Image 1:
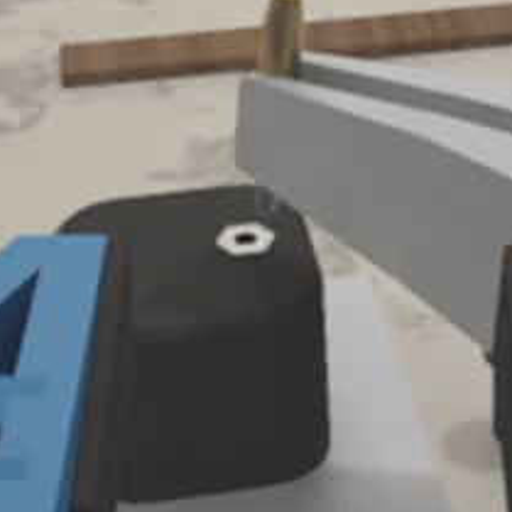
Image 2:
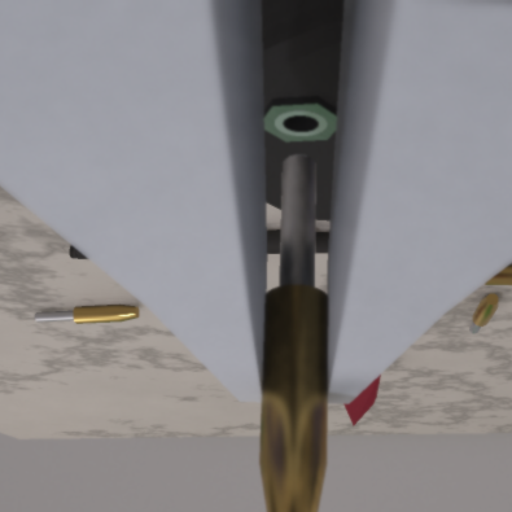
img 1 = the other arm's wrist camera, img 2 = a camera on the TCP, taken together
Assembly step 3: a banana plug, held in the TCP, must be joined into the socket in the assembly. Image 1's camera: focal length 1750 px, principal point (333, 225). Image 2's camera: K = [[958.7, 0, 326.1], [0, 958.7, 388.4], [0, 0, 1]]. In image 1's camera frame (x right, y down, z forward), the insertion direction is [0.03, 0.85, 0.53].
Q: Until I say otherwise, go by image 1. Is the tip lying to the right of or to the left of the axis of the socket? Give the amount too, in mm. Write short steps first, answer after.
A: Tip at (265, 210), socket at (245, 238)
Gap along the axis ≈ 7.1 mm
Pushed straight in, it lands at (267, 244)
Its miss has a component of 21.6 px to the right
Scale that way ≈ 5.59 px/mm
Offset = 21.6 / 5.59 = 3.9 mm
So: right, 3.9 mm

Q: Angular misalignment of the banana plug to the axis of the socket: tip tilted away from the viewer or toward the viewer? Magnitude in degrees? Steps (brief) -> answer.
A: If it were straight, the banana plug would be seen about 59° from end-on
It's seen about 54° from end-on
Its back end leans 59 - 54 = 5° toward the viewer, so its tip points away from the viewer
So: away, 5°

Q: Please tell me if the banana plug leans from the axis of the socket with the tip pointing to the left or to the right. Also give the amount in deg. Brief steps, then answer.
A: Tip at (265, 210)
30 mm back along its center line: (279, 64)
If it were straight, that would be at (255, 57)
The difference has a component of 23.6 px to the right
At about 6.0 px/mm, that's 23.6 / 6.0 = 3.9 mm
Its back end leans asin(3.9 / 30) = 7° that way, so its tip points to the left
So: left, 7°

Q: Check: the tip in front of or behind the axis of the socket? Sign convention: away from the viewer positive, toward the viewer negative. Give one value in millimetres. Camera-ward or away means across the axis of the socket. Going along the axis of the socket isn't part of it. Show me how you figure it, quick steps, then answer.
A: Image 1: tip at (265, 210), socket at (245, 238)
Image 2: tip at (299, 160), socket at (300, 123)
Let g be the gap along the axis, d the offset away from image 1's camera, and s the offset to the right in image 1
s ≈ 3.9 mm
In image 1 it looks 4.7 mm out along the axis: 0.85 g + 0.53 d = 4.7
In image 2 it looks -0.1 mm across the axis (right is positive): -0.84 d - 0.55 s = -0.1
Solving: g = 7.0 mm, d = -2.4 mm
So: -2.4

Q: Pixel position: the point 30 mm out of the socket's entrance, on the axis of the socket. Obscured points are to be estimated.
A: (234, 90)

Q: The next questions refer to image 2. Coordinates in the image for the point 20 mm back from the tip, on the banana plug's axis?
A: (296, 315)

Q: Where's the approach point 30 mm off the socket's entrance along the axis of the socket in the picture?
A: (297, 358)

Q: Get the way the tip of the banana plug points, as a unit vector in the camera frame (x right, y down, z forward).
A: [0.01, -0.94, 0.35]

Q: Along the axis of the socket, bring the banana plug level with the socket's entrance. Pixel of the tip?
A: (300, 105)
